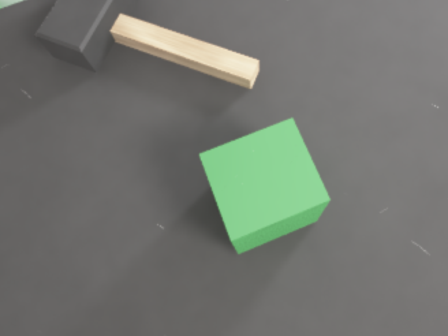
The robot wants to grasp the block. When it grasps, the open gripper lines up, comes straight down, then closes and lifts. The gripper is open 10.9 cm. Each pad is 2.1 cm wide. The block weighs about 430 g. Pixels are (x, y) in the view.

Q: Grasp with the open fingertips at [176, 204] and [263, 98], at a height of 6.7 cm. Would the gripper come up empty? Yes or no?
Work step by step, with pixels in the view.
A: Way in: clear.
The fingers overlap it by 3.3 cm from their tips.
They meet a corner or a slope.
That's too steep for friction to hold.
Answer: Yes
